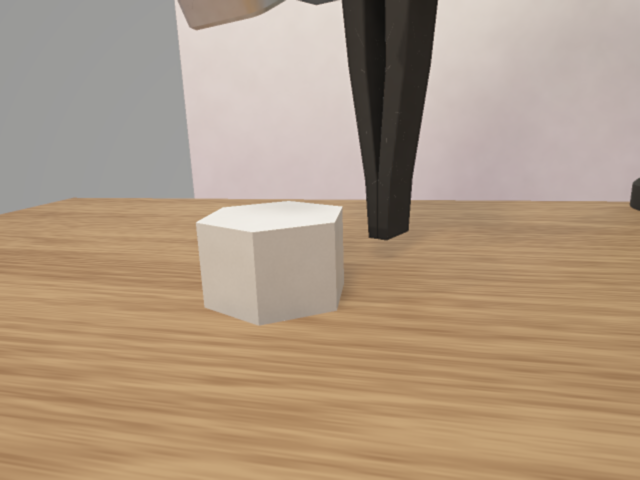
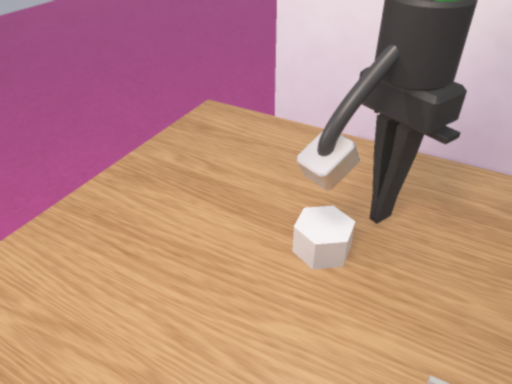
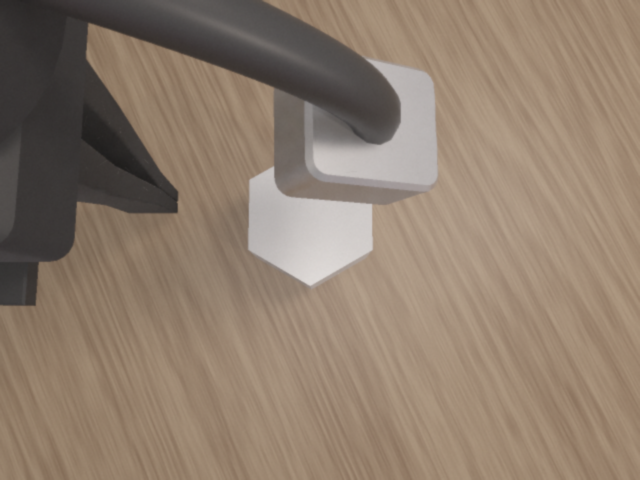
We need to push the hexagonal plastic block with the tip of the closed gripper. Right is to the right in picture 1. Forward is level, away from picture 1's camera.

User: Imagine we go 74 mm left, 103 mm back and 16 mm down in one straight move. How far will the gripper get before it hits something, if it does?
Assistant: About 37 mm
